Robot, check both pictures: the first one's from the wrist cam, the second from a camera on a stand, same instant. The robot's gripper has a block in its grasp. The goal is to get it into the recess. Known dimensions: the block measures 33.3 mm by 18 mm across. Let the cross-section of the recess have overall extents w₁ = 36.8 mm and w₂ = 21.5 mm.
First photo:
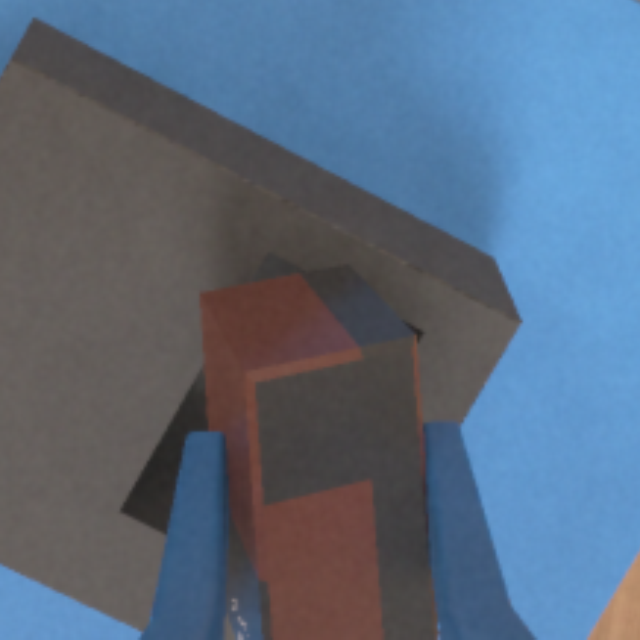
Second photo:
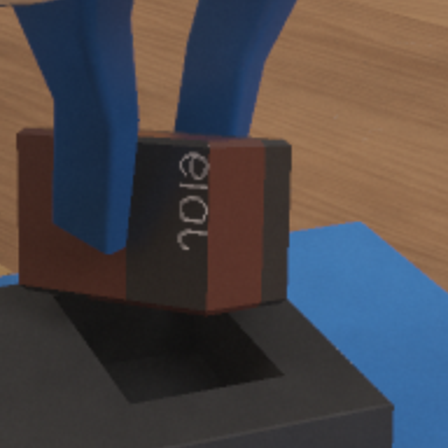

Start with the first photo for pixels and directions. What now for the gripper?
Swing the block's tail end 14° left and 8° farther from the camera, pivoting on its leading end. Roll it 32° clockwise, as seen from its tail end. Move the block 1 mm left and 3 mm farther from the camera. Then slide it straight in.
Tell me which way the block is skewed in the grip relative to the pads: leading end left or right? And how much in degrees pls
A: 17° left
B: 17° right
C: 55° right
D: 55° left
A
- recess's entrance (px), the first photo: (271, 421)
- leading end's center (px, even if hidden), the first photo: (283, 421)
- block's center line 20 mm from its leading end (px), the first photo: (339, 517)
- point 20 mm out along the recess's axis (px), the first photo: (277, 548)
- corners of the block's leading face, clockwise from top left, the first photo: (205, 295), (340, 269), (360, 543), (224, 580)
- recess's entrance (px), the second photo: (163, 333)
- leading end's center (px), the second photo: (152, 297)
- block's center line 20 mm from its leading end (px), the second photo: (153, 149)
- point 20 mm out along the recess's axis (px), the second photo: (156, 196)
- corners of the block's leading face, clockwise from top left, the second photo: (27, 290), (105, 280), (278, 303), (205, 315)
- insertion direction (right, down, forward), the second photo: [-0.01, 0.84, 0.54]
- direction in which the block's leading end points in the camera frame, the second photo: [-0.04, 0.96, 0.28]
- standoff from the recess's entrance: 4 mm
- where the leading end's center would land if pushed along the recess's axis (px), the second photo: (153, 325)
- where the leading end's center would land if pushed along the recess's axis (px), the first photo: (282, 397)
